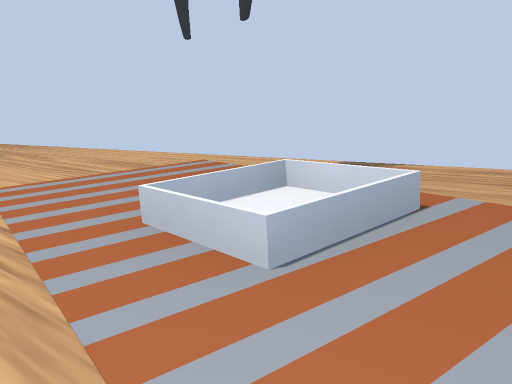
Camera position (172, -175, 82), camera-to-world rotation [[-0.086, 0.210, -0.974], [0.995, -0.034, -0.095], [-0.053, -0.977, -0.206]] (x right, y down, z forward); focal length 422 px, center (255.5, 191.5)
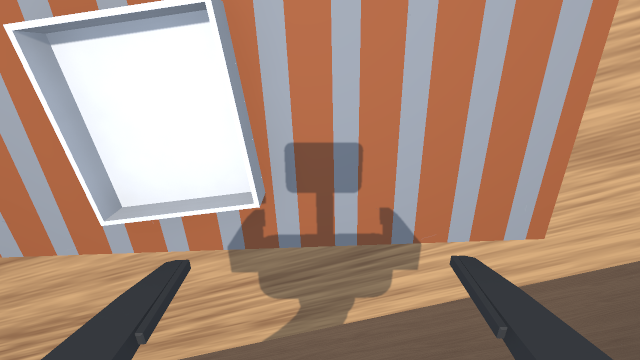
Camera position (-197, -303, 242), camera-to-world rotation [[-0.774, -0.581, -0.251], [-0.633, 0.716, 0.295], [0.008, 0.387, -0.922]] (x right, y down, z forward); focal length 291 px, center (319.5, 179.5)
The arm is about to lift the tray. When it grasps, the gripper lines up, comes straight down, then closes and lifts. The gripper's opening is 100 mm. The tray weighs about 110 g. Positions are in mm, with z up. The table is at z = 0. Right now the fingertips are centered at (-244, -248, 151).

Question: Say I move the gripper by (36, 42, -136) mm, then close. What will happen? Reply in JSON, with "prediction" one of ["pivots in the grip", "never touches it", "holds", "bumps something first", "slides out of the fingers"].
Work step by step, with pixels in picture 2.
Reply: Open fingertips: (192, 165) and (313, 164)
Their height above the table: 15 mm
Way in: clear.
The fingers overlap it by 13 mm from their tips.
Width at the pads: 3 mm
Once gripped, the pads press on it about 5° from head-on.
Weight: about 110 g
Center of mass: (160, 121), 80 mm horizontally from the middle of where it's gripped
The pads can hold that.
Answer: {"prediction": "holds"}
